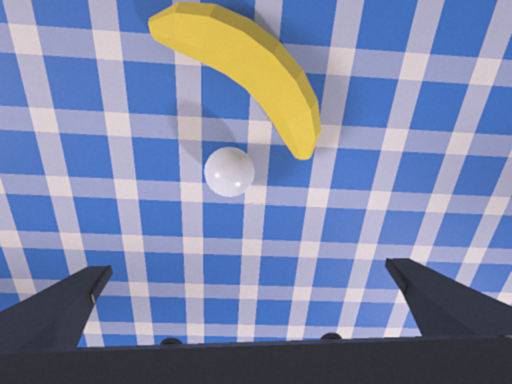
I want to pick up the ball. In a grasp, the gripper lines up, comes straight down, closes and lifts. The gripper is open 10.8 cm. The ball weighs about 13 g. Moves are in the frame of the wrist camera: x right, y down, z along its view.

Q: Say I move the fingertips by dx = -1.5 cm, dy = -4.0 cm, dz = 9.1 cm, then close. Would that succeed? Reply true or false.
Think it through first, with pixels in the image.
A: Open fingertips: (153, 177) and (307, 174)
Their height above the table: 1.9 cm
Way in: clear.
The fingers overlap it by 1.6 cm from their tips.
Width at the pads: 3.3 cm
Once gripped, the pads press on it about 15° from head-on.
Weight: about 13 g
Center of mass: (229, 172), 0.2 cm horizontally from the middle of where it's gripped
The pads can hold that.
Answer: true
